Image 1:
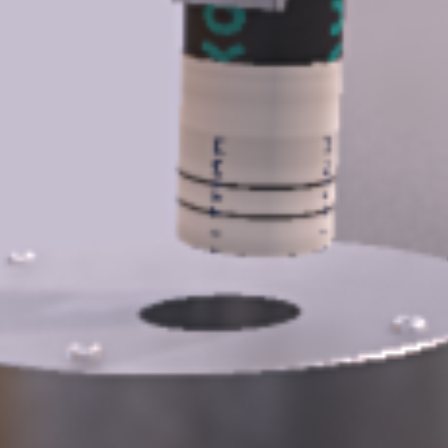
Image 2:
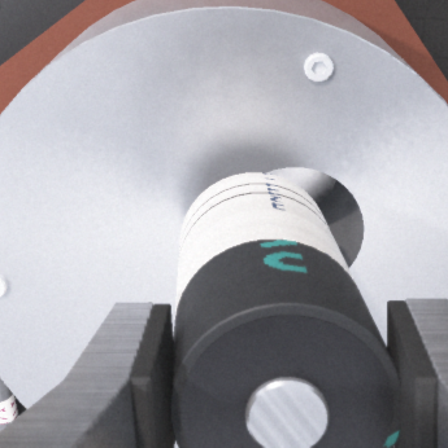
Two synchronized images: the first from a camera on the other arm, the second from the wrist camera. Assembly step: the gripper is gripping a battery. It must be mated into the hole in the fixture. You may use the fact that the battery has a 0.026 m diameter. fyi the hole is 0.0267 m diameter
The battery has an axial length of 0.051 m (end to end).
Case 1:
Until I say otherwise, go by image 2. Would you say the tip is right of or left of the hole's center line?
left
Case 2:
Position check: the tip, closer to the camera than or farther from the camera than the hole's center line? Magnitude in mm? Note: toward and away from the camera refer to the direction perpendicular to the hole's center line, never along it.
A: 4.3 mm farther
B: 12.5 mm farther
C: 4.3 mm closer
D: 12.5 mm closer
C
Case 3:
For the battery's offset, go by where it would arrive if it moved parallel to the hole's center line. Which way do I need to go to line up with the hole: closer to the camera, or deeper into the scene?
Deeper into the scene.
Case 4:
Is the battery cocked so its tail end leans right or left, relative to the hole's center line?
right
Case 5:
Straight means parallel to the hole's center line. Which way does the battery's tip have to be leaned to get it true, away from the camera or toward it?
Toward
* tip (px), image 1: [253, 238]
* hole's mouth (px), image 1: [219, 312]
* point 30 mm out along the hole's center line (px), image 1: [214, 130]
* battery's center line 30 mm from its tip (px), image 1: [261, 60]
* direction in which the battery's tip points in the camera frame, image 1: [-0.03, 0.98, 0.19]
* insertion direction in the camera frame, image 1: [0.03, 0.99, 0.12]
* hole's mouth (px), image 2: [293, 232]
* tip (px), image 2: [253, 242]
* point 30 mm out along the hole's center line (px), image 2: [309, 318]
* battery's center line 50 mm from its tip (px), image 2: [286, 412]
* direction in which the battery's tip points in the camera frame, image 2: [0.03, -0.24, 0.97]
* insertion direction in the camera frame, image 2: [0.07, -0.32, 0.95]
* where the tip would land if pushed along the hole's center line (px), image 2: [251, 216]
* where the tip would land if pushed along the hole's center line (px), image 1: [255, 303]
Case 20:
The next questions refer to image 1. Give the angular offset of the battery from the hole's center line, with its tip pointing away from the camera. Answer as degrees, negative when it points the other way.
4
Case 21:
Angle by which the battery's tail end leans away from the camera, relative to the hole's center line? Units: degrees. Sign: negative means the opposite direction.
-4
